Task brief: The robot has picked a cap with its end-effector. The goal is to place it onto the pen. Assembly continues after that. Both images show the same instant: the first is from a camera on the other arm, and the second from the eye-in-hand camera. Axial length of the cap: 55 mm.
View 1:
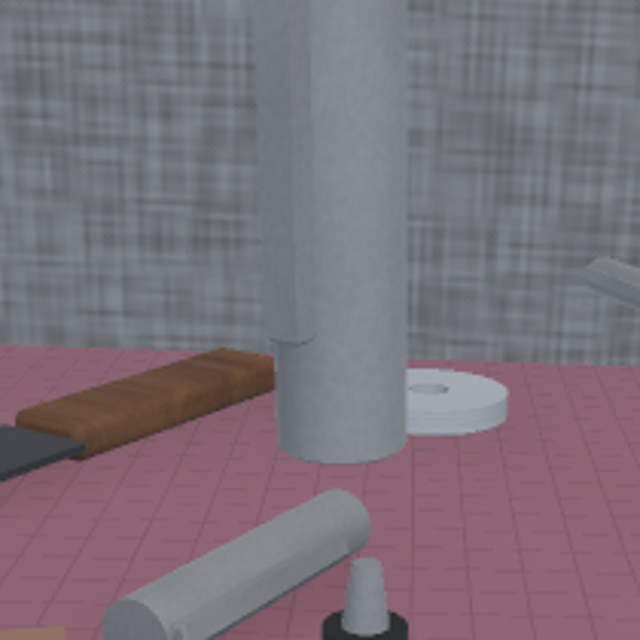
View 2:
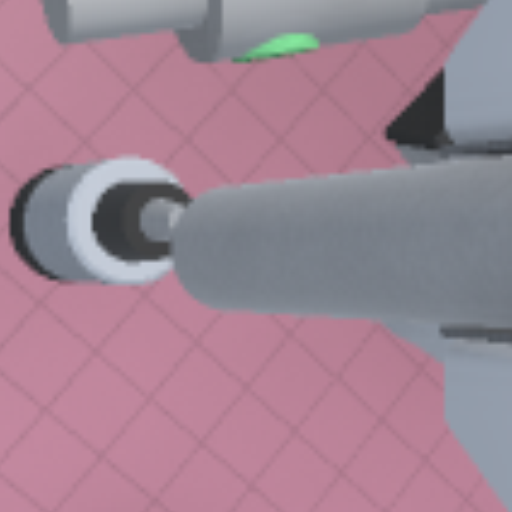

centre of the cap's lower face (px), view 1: (342,443)
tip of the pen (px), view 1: (366,562)
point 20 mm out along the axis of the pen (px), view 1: (371,351)
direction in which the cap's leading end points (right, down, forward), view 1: [-0.01, 0.92, 0.38]
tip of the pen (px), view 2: (181,219)
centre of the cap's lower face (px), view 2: (229,248)
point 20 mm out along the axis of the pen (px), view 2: (258,216)
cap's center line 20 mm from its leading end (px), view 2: (329,246)
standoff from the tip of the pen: 10.9 mm
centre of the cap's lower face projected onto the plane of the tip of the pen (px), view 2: (189,248)
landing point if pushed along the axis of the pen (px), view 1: (340,555)

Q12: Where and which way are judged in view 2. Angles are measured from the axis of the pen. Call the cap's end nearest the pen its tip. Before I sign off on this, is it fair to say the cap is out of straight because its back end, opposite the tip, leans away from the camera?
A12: Yes

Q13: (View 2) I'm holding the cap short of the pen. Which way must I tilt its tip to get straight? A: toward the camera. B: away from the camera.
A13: B

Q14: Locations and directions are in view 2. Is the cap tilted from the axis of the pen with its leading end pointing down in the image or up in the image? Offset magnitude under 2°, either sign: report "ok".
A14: ok

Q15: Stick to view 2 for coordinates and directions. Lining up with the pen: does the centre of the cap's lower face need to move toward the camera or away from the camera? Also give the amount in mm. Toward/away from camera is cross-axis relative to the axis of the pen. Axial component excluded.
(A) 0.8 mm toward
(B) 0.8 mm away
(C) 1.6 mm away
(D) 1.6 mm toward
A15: A

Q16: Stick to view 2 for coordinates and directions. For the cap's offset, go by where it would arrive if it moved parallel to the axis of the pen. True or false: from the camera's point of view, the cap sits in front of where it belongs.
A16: False

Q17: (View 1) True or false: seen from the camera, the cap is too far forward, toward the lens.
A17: False

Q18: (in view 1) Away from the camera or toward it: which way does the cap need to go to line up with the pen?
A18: toward
